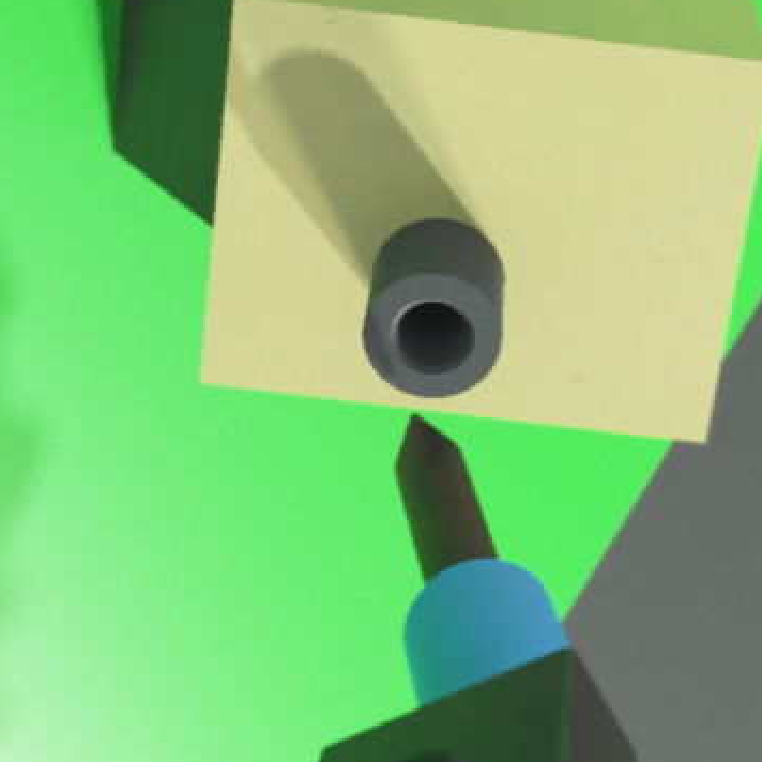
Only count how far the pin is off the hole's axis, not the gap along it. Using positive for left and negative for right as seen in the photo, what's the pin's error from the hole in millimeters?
+0.8 mm
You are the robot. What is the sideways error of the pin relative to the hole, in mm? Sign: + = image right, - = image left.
-0.8 mm
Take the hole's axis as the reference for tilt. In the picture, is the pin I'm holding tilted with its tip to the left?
Yes
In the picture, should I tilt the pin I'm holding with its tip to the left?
No
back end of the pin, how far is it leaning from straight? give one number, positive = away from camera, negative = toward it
-6°
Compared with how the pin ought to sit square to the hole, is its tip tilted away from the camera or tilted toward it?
Away from the camera
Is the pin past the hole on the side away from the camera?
Yes
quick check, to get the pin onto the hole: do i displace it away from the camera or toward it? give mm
toward the camera, 6.8 mm
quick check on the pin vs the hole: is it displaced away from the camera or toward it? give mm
away from the camera, 6.8 mm
